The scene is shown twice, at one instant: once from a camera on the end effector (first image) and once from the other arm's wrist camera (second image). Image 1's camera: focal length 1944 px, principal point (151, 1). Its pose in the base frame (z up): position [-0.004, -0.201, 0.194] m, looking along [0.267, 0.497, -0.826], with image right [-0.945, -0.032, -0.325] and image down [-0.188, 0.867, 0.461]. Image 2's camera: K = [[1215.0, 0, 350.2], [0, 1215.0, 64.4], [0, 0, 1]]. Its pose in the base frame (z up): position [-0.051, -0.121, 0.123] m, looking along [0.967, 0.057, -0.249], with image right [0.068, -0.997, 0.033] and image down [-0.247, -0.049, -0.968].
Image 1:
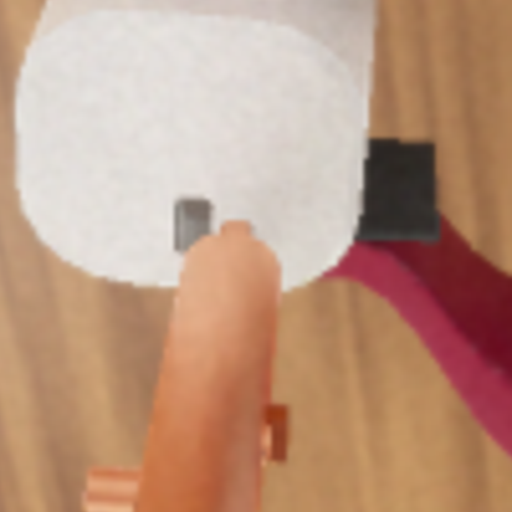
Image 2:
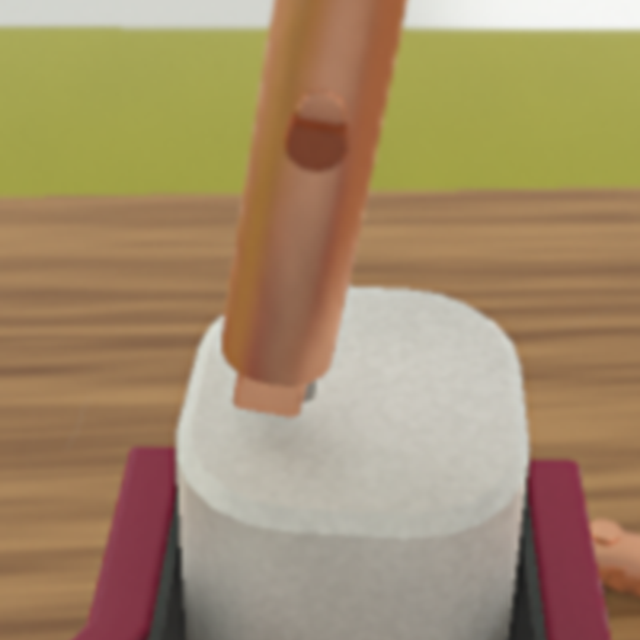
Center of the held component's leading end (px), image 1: (236, 247)
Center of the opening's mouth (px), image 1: (193, 226)
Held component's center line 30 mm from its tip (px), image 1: (201, 475)
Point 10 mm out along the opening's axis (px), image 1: (176, 307)
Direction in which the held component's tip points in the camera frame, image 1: [0.11, -0.35, 0.93]
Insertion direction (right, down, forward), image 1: [0.14, -0.49, 0.86]
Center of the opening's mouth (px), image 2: (278, 387)
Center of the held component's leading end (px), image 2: (267, 402)
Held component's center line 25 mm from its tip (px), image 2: (323, 97)
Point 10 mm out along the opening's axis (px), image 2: (277, 275)
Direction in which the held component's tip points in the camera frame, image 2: [-0.17, 0.88, 0.45]
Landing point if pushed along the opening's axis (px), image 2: (267, 419)
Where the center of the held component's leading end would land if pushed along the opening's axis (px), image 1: (238, 235)
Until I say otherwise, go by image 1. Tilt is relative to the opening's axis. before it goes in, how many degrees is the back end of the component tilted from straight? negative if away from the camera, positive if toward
+8.6°
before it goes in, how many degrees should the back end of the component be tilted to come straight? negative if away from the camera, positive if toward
-8.6°
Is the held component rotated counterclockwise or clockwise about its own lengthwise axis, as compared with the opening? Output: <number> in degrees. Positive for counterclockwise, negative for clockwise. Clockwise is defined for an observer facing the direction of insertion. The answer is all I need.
0.5
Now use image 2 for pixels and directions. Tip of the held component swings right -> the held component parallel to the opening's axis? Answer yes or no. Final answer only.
Yes
